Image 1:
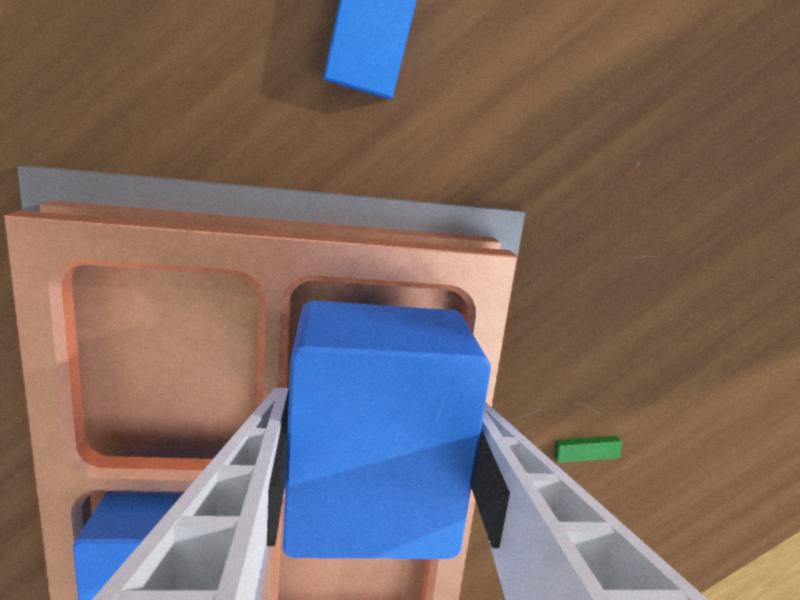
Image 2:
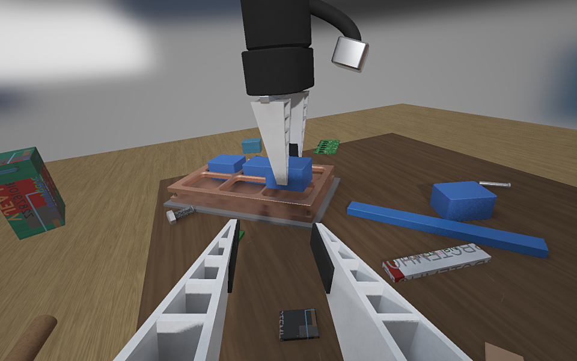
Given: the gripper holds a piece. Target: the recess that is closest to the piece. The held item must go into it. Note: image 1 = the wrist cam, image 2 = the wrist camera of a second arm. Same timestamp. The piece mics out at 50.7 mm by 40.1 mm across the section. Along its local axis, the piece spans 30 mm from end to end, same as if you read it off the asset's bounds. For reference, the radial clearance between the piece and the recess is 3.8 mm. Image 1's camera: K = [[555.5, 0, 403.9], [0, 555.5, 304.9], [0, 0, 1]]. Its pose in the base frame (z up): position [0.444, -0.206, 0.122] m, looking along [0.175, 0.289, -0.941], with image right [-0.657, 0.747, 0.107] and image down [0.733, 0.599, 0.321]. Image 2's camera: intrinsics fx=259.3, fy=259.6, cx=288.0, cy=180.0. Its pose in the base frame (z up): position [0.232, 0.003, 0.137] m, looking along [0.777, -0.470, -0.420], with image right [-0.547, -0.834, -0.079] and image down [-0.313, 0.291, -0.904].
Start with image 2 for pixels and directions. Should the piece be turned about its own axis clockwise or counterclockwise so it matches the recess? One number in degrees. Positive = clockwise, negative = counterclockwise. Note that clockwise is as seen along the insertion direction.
0
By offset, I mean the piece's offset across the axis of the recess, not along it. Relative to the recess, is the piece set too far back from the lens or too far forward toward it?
Too far forward toward the lens, 1 mm.
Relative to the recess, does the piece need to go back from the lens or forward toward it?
Back from the lens, 1 mm.
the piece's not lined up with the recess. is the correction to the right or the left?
to the left
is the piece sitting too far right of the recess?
yes
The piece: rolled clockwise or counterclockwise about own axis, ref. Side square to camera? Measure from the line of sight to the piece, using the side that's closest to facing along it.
Clockwise
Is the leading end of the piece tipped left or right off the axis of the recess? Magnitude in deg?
0 deg
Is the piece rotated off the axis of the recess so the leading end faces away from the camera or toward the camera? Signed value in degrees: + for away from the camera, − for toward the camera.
0
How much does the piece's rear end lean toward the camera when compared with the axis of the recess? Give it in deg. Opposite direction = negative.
0
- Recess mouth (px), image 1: (373, 388)
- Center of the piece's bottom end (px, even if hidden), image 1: (375, 396)
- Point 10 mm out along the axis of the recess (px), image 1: (375, 406)
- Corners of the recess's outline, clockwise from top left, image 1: (289, 281), (472, 293), (444, 480), (281, 476)
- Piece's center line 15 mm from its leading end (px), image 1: (379, 426)
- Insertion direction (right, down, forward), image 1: [-0.11, -0.32, 0.94]
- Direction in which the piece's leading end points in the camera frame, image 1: [-0.10, -0.32, 0.94]
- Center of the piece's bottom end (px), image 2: (289, 183)
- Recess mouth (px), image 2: (289, 188)
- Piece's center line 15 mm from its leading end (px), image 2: (289, 172)
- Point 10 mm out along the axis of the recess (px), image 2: (288, 181)
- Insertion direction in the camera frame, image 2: [0.08, 0.90, 0.42]
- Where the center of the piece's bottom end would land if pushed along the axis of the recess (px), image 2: (290, 188)
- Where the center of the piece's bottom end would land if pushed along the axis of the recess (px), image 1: (373, 382)
